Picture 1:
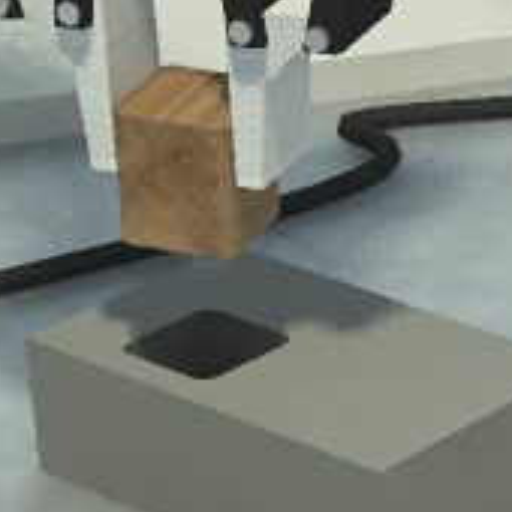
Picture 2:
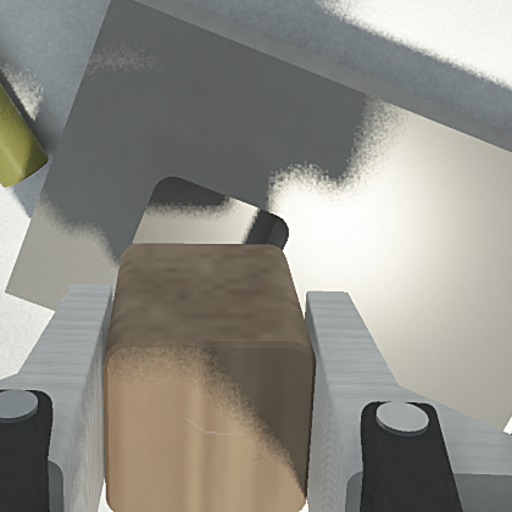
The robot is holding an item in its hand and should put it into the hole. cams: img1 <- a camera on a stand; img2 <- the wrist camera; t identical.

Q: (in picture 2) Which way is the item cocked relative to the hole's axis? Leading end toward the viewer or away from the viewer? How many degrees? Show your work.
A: Leading end at [202, 317]
20 mm back along its center line: [206, 395]
If it were straight, that would be at [199, 391]
The difference has a component of 3.9 px away from the viewer
At about 7.02 px/mm, that's 3.9 / 7.02 = 0.6 mm
Its rear end leans asin(0.6 / 20) = 2° that way, so its leading end points toward the viewer
Answer: toward, 2 deg
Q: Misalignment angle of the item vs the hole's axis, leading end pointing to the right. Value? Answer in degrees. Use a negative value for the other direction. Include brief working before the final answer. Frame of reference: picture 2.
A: Leading end at [202, 317]
20 mm back along its center line: [206, 395]
If it were straight, that would be at [199, 391]
The difference has a component of 7.1 px to the right
At about 7.95 px/mm, that's 7.1 / 7.95 = 0.9 mm
Its rear end leans asin(0.9 / 20) = 3° that way, so its leading end points to the left
Answer: -3
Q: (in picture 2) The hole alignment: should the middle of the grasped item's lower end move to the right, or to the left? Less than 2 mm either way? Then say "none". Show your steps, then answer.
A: Leading end at [202, 317], hole at [202, 259]
Gap along the axis ≈ 24.6 mm
Pushed straight in, it lands at [204, 253]
Its miss has a component of 2.4 px to the right
Scale that way ≈ 5.62 px/mm
Offset = 2.4 / 5.62 = 0.4 mm
Answer: none
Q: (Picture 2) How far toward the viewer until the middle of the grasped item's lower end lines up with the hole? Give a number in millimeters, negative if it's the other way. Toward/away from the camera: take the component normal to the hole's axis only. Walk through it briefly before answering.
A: Picture 2: leading end at [202, 317], hole at [202, 259]
Picture 1: leading end at [201, 227], hole at [206, 343]
Let g be the gap along the axis, d the offset away from picture 2's camera, and s the offset to the right in picture 2
s ≈ 0.4 mm
In picture 2 it looks 8.6 mm out along the axis: 0.39 g + 0.92 d = 8.6
In picture 1 it looks 22.7 mm out along the axis: 0.91 g - 0.37 d - 0.2 s = 22.7
Solving: g = 24.6 mm, d = -1.1 mm
Answer: -1.1
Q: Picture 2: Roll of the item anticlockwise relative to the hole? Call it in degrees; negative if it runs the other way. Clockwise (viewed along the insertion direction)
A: 21
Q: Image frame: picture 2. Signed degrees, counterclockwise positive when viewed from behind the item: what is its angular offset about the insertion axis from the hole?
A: +21
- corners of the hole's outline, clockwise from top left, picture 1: [114, 349], [207, 306], [297, 338], [205, 383]
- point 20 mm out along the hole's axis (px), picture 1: [198, 251]
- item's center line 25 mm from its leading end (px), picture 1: [194, 109]
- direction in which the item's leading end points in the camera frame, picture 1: [-0.04, 0.86, 0.50]
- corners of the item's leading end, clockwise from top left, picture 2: [123, 244], [284, 246], [276, 385], [124, 384]
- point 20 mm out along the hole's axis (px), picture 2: [199, 310]
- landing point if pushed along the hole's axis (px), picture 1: [211, 341]
